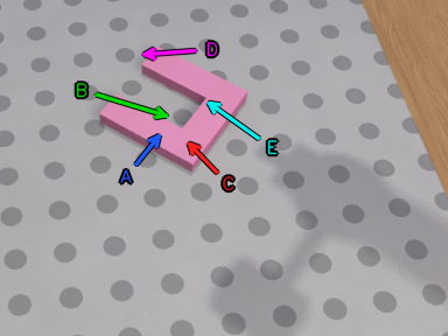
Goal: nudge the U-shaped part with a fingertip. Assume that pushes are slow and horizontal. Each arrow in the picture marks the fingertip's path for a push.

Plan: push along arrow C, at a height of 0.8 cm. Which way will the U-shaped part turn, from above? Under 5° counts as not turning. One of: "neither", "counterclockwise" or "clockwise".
clockwise
